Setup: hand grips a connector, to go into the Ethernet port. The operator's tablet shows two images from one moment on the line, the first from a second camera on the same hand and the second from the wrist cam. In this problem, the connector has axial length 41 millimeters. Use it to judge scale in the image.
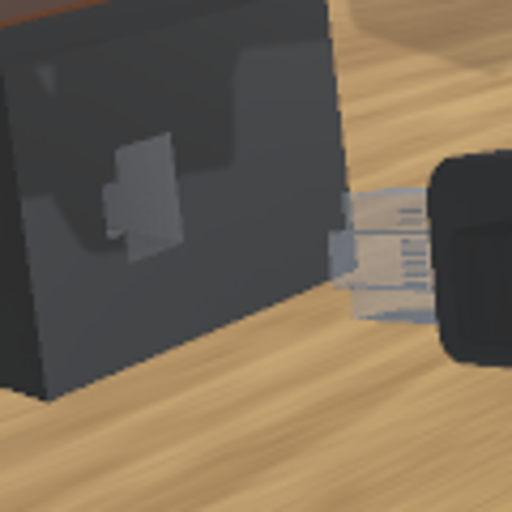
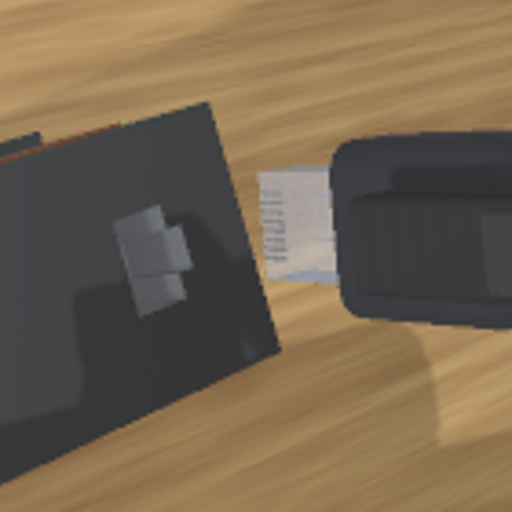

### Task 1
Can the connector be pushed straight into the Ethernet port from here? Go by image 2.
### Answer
No. Tilt the connector's tail end 7.1° toward the top of the picture and 3.3° nearer to the camera, pivoting on its leading end. Turn it 9.1° anticlockwise, as seen from its tail end. Shift the connector 1.9 mm toward the bottom of the picture and 2.1 mm further from the camera. Then slide it straight in.
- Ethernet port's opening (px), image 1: (149, 197)
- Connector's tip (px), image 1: (372, 252)
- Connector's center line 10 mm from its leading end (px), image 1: (443, 253)
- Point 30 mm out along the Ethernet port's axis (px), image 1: (342, 232)
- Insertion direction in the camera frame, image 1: [-0.74, 0.01, 0.68]
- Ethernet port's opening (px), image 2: (149, 260)
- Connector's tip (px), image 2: (283, 221)
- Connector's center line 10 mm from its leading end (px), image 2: (344, 223)
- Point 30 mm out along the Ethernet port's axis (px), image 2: (290, 238)
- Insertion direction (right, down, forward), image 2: [-0.63, 0.26, 0.73]
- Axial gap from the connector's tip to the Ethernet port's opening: 32.0 mm
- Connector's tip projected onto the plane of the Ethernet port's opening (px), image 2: (133, 247)
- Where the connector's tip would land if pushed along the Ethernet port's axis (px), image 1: (165, 213)
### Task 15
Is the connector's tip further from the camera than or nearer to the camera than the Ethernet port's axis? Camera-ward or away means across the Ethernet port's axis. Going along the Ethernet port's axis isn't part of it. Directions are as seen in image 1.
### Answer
Further
